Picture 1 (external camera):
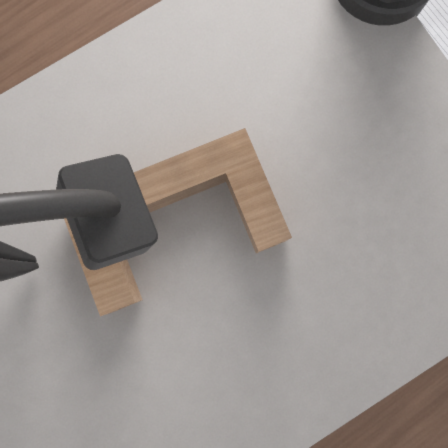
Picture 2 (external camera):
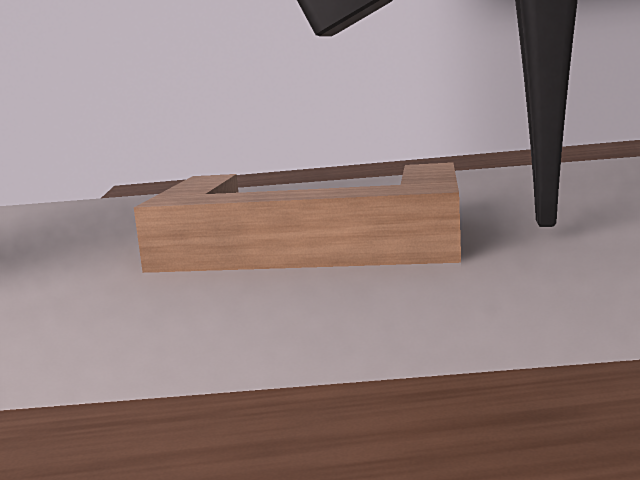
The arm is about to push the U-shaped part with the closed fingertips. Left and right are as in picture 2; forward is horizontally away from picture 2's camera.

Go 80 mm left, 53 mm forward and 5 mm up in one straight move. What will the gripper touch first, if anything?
The U-shaped part
